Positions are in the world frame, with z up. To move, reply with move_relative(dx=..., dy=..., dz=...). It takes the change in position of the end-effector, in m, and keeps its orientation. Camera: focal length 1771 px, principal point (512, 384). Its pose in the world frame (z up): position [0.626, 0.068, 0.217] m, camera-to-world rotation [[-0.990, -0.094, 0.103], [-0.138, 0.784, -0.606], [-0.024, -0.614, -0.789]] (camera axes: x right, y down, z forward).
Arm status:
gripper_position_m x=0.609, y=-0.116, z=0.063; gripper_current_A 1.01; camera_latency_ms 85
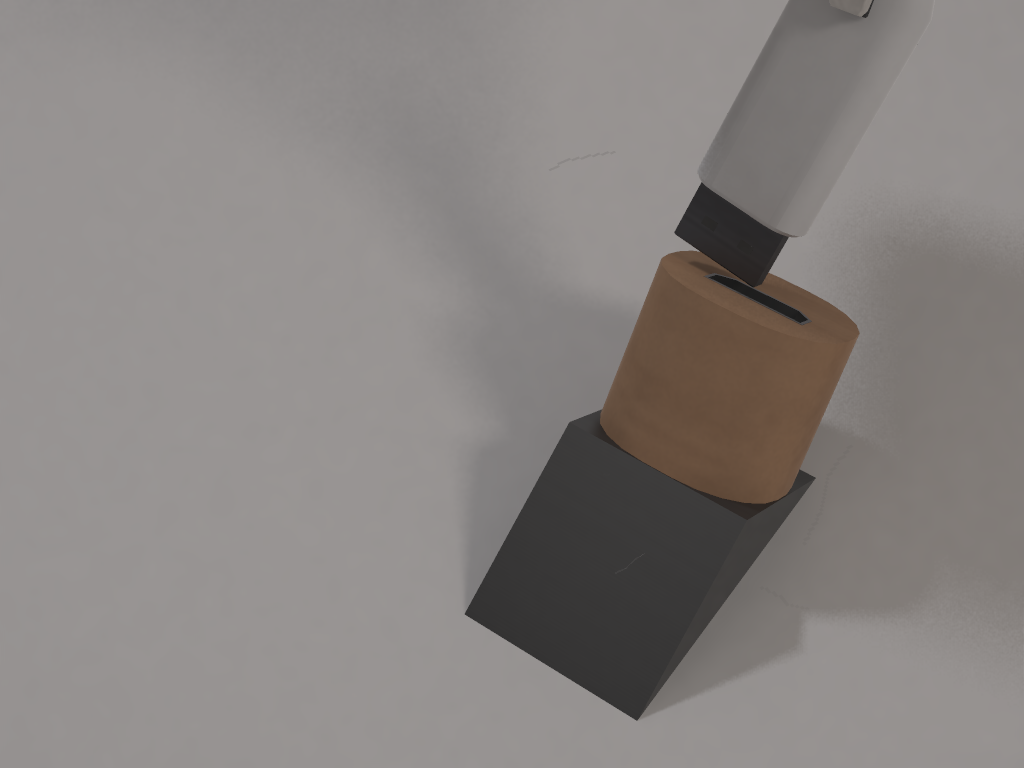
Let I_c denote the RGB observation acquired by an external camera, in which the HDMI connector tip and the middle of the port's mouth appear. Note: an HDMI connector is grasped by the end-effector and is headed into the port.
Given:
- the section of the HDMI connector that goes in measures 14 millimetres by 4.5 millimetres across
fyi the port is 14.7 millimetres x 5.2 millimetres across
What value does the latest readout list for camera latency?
85 ms

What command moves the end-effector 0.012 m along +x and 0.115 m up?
move_relative(dx=0.012, dy=0.000, dz=0.115)
